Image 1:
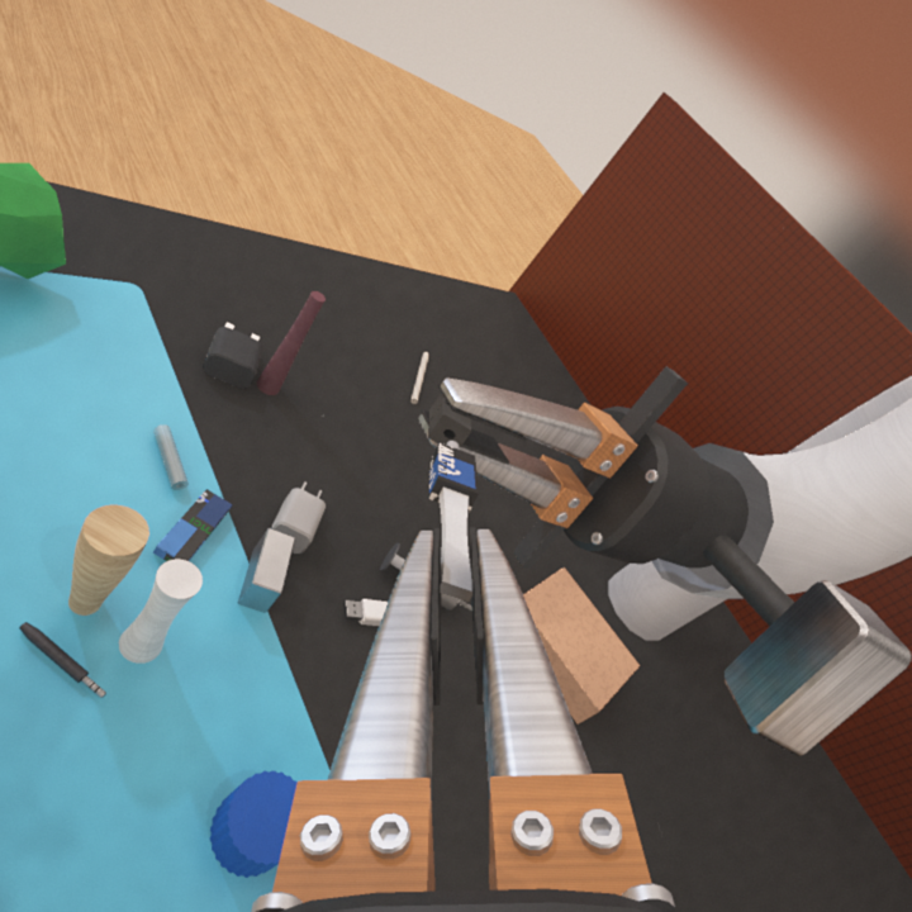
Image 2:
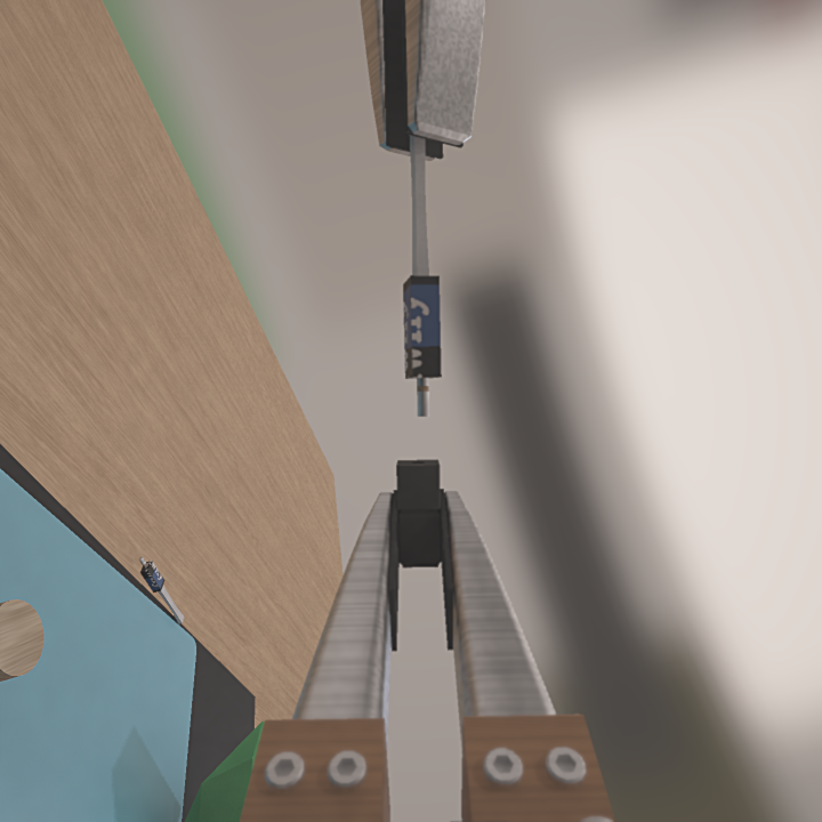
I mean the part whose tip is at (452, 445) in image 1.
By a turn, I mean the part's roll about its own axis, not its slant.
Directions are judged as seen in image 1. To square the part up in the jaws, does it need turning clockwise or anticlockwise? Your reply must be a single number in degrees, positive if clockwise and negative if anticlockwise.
-24

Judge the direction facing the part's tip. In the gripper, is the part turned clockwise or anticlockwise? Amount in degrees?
24 deg anticlockwise

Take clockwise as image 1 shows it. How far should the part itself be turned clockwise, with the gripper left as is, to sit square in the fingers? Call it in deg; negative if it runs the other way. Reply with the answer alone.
-24

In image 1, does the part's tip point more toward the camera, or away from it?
Away
